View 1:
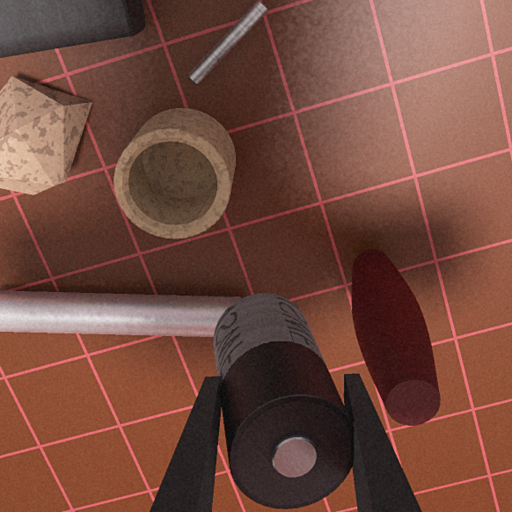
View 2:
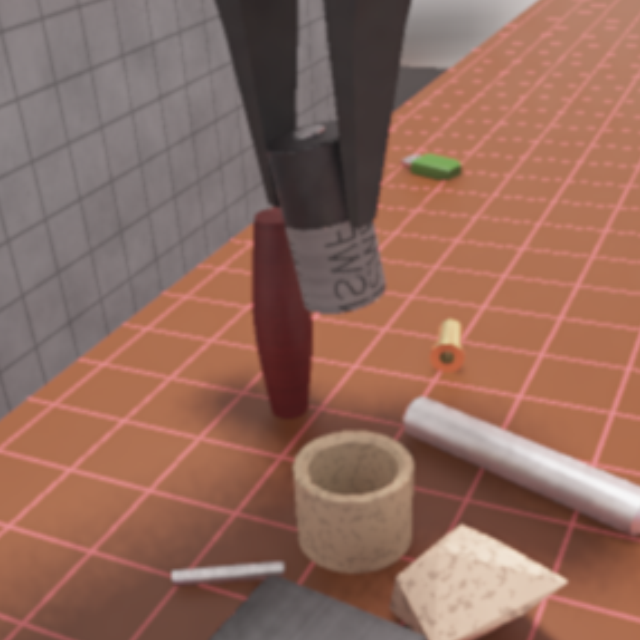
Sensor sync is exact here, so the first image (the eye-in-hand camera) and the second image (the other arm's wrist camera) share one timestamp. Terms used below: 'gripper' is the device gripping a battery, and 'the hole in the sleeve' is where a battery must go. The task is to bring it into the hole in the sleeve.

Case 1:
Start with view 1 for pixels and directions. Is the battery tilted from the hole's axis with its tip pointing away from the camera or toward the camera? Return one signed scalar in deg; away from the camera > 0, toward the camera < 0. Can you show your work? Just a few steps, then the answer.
Tip at (261, 337)
50 mm back along its center line: (294, 454)
If it were straight, that would be at (256, 475)
The difference has a component of 24.4 px toward the camera
At about 4.11 px/mm, that's 24.4 / 4.11 = 5.9 mm
Its rear end leans asin(5.9 / 50) = 7° that way, so its tip points away from the camera
So: +7
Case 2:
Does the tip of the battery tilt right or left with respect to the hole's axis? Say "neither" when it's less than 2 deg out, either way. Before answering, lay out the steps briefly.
Tip at (261, 337)
50 mm back along its center line: (294, 454)
If it were straight, that would be at (256, 475)
The difference has a component of 32.1 px right
At about 4.98 px/mm, that's 32.1 / 4.98 = 6.4 mm
Its rear end leans asin(6.4 / 50) = 7° that way, so its tip points left
So: left
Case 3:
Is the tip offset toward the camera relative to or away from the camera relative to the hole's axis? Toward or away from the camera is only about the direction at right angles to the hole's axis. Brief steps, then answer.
View 1: tip at (261, 337), hole at (172, 185)
View 2: tip at (345, 295), hole at (352, 463)
Let g be the gap along the axis, d the offset away from view 1's camera, and s the offset to the right in view 1
s ≈ 33.4 mm
In view 1 it looks 28.4 mm out along the axis: 0.37 g + 0.91 d - 0.21 s = 28.4
In view 2 it looks 52.7 mm out along the axis: 0.81 g + 0.36 d + 0.47 s = 52.7
Solving: g = 34.6 mm, d = 24.8 mm
So: away
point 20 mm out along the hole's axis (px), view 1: (161, 210)
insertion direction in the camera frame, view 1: [-0.01, -0.32, 0.95]
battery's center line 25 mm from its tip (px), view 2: (328, 219)
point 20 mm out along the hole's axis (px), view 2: (351, 407)
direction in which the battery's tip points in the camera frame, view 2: [0.24, 0.80, 0.55]
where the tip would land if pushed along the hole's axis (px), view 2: (348, 390)
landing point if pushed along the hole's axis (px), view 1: (263, 277)
